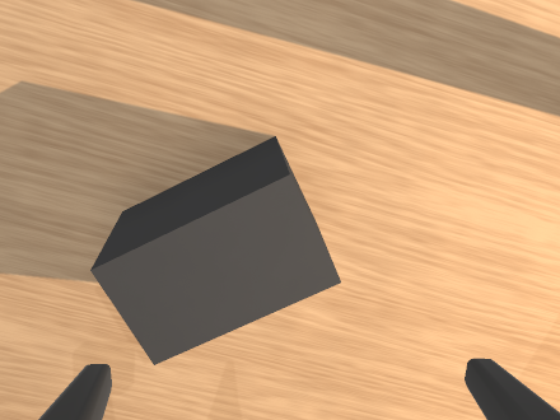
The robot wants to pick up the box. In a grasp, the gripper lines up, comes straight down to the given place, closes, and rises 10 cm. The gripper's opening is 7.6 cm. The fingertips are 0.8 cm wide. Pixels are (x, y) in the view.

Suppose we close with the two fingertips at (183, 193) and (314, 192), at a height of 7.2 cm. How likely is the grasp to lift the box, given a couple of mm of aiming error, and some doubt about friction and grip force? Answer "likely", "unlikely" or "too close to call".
unlikely
